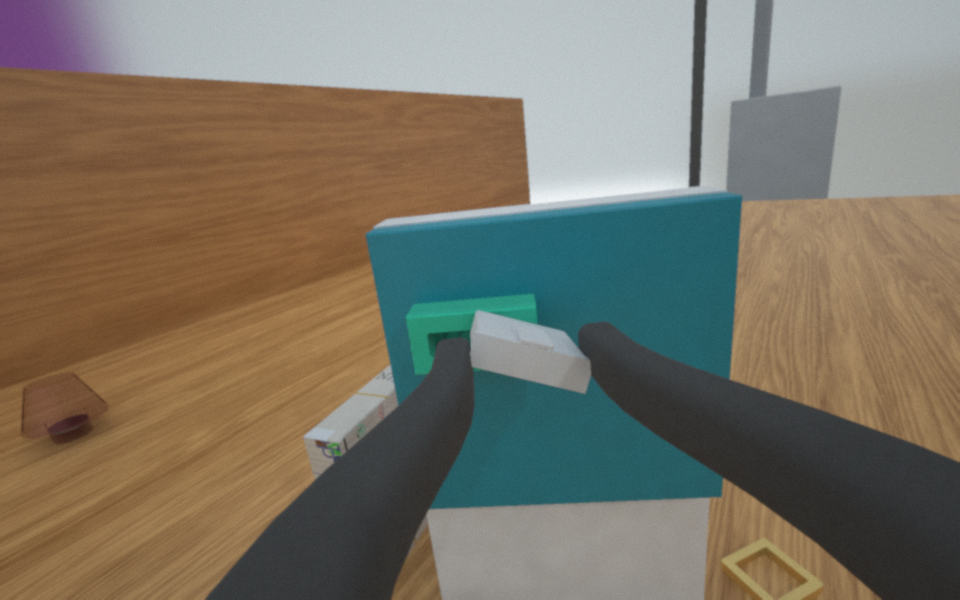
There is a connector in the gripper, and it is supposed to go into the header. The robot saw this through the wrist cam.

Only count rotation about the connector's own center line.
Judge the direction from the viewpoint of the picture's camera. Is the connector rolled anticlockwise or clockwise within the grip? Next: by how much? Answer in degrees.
Clockwise, 21°
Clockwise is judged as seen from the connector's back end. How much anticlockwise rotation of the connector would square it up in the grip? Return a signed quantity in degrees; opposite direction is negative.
21
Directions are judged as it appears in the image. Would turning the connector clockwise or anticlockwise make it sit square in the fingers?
Anticlockwise
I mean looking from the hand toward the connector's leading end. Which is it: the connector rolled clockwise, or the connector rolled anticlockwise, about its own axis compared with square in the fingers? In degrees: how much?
Clockwise, 21°
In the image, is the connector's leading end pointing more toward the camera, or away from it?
Away
